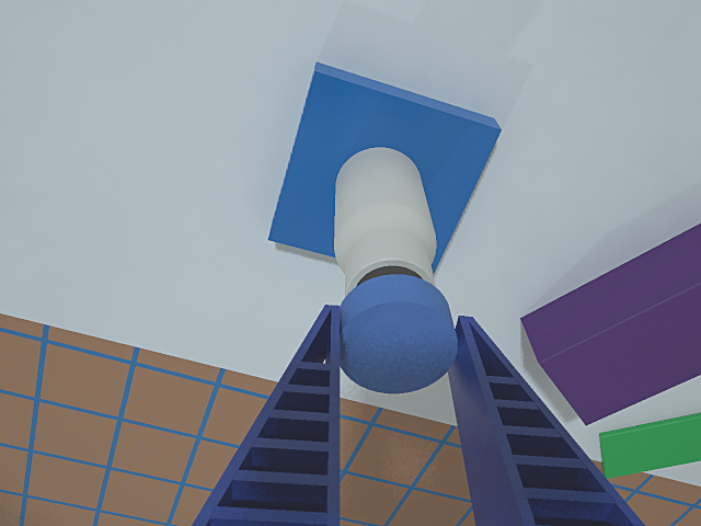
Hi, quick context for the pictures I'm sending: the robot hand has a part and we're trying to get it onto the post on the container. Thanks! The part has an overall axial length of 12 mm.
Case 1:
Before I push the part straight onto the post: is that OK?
Yes. It's lined up and straight, so slide it straight on.
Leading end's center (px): (393, 320)
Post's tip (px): (390, 297)
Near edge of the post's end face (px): (386, 260)
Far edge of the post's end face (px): (394, 330)
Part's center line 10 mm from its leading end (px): (396, 345)
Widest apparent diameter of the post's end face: 88 px
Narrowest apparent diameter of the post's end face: 70 px
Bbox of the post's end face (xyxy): [347, 260, 434, 330]
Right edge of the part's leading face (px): (450, 314)
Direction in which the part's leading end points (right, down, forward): [-0.01, -0.55, 0.84]
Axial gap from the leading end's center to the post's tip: 11 mm
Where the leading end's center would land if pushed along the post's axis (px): (390, 296)
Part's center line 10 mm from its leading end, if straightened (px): (396, 345)
